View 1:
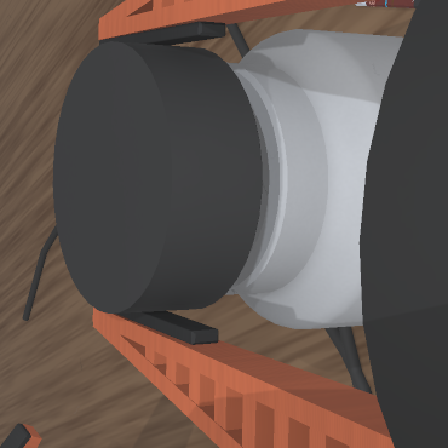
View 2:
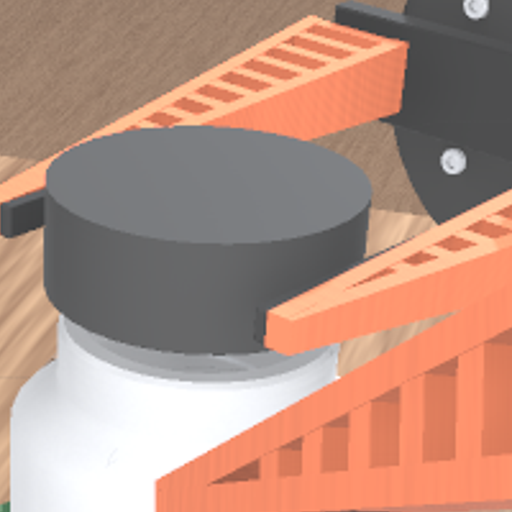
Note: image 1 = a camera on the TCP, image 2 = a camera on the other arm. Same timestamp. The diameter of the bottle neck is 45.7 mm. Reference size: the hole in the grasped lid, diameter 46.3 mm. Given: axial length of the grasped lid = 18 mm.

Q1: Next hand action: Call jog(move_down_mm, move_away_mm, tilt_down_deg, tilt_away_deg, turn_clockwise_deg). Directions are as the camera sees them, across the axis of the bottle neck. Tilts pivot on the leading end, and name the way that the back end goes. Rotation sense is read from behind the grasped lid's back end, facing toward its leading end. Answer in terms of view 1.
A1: jog(0.1, 0.2, 0, 0, 0)
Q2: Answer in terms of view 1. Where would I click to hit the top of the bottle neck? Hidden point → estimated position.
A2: [212, 178]
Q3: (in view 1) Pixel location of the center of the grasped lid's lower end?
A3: [186, 177]
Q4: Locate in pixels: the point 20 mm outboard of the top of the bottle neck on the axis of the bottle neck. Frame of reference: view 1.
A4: [121, 177]
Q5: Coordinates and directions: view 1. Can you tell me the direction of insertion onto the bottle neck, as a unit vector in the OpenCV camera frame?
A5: [0.92, 0.01, 0.39]
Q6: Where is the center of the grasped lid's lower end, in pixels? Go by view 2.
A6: [201, 286]
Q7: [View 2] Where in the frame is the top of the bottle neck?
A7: [198, 321]
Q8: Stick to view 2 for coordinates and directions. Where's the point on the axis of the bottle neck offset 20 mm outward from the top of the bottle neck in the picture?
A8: [206, 203]
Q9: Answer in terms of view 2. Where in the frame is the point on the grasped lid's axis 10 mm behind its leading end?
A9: [205, 227]
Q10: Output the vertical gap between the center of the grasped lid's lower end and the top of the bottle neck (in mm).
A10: 6.0
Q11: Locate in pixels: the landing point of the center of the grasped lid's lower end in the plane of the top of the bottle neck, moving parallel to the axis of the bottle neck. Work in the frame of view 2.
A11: [199, 321]
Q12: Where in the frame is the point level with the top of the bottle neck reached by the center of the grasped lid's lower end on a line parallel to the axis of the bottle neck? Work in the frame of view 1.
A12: [213, 178]
